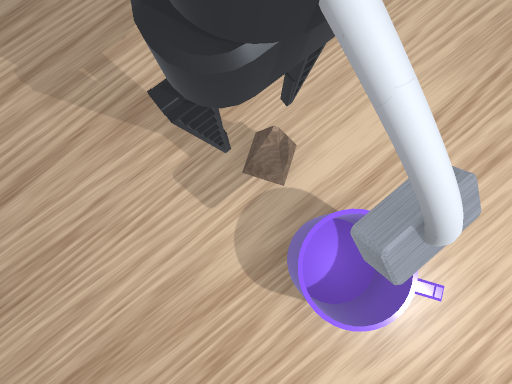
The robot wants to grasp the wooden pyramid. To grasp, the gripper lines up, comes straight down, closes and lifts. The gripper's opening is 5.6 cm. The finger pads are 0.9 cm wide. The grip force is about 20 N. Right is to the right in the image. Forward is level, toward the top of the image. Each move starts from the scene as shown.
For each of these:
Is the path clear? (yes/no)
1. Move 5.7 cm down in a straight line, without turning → yes
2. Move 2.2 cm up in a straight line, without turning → yes
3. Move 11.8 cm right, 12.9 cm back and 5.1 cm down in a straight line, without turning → no
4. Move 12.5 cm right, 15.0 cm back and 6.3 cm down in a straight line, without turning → no
